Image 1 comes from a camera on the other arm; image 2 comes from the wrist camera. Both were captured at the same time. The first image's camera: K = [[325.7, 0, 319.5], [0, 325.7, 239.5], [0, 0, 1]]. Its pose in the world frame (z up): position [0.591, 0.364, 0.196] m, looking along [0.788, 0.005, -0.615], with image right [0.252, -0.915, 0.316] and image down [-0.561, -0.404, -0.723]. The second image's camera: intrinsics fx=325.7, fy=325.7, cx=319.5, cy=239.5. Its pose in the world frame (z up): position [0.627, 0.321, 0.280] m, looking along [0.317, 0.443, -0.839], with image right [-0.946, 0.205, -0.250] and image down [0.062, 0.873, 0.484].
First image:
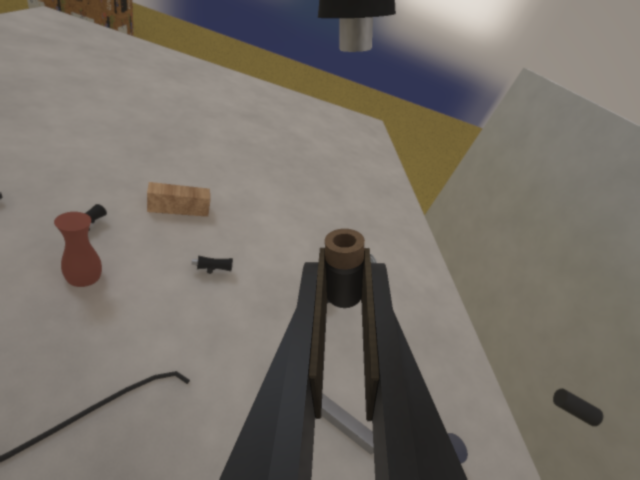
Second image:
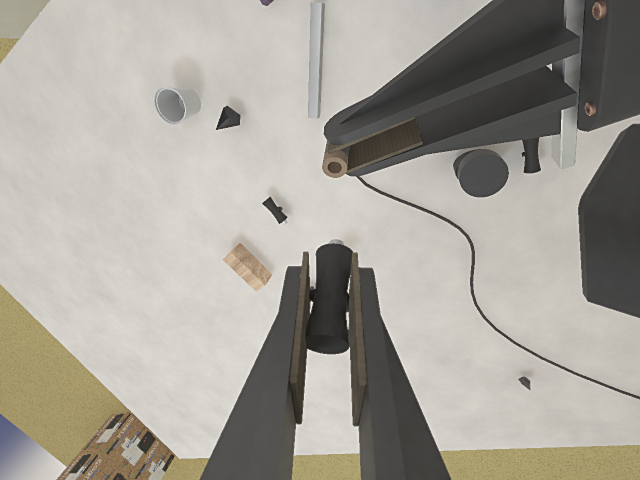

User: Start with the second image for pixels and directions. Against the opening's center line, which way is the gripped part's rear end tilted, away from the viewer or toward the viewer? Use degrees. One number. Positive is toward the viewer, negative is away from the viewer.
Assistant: 0

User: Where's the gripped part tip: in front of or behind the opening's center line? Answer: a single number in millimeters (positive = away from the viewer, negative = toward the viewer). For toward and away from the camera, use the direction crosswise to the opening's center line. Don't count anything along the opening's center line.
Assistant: -5

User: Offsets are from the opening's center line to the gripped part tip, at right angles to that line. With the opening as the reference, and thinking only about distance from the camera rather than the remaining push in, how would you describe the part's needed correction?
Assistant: Further from the camera
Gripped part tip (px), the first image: (355, 49)
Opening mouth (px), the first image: (344, 240)
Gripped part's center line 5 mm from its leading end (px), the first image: (356, 14)
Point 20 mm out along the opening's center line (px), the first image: (344, 174)
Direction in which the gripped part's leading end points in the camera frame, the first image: [0.04, 0.79, 0.61]
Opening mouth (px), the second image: (334, 167)
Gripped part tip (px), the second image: (336, 244)
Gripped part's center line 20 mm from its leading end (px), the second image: (330, 295)
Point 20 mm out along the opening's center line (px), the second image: (330, 198)
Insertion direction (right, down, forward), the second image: [0.12, -0.76, 0.64]
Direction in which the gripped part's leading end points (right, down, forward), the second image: [0.12, -0.76, 0.64]
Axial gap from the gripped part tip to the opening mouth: 47 mm
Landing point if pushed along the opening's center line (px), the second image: (345, 160)
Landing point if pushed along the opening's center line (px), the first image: (351, 254)

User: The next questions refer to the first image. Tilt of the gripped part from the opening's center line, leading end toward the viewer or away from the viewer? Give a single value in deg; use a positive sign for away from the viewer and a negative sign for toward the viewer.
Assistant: 0
